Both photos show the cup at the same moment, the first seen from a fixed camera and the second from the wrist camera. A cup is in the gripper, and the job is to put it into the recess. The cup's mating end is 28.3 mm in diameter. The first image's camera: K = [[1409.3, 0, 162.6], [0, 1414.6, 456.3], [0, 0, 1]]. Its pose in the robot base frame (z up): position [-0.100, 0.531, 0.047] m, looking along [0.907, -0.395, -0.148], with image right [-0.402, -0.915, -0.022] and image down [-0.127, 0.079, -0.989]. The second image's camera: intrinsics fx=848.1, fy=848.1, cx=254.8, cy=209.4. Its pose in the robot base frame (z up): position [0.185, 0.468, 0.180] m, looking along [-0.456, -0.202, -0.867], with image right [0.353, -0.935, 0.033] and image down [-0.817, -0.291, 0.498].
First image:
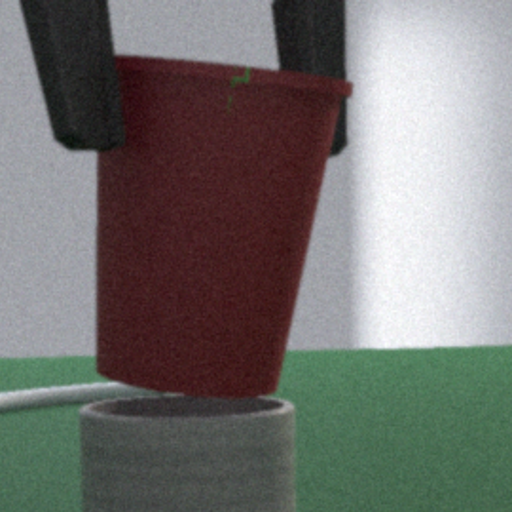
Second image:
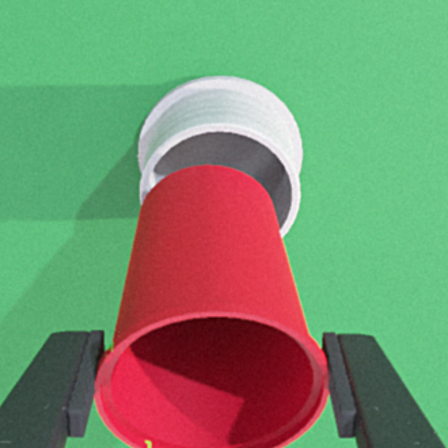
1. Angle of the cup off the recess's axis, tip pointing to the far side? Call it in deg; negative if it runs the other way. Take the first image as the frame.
+5
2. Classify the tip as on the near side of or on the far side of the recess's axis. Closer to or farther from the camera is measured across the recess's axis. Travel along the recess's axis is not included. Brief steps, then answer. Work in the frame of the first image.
The first image: tip at (186,378), recess at (186,405)
The second image: tip at (207,220), recess at (220,197)
Let g be the gap along the axis, d the offset away from the first image's camera, and s the offset to the right in the first image
s ≈ 0.1 mm
In the first image it looks 4.2 mm out along the axis: 0.99 g + 0.11 d = 4.2
In the second image it looks -2.7 mm across the axis (right is positive): 0.69 d + 0.72 s = -2.7
Solving: g = 4.7 mm, d = -4.0 mm
=> near side
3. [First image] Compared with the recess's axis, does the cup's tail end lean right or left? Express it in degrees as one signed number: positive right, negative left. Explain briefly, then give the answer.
Tip at (186,378)
30 mm back along its center line: (208,182)
If it were straight, that would be at (182,181)
The difference has a component of 25.6 px right
At about 6.62 px/mm, that's 25.6 / 6.62 = 3.9 mm
Its tail end leans asin(3.9 / 30) = 7° that way, so its tip points left
=> +7
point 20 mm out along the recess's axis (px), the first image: (183,278)
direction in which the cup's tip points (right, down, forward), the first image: [-0.11, 0.97, 0.23]
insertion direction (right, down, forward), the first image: [0.02, 0.99, 0.15]
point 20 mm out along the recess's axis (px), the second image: (219,247)
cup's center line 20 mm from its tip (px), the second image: (209,286)
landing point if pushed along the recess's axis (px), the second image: (207,209)
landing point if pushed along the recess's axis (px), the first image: (186,408)
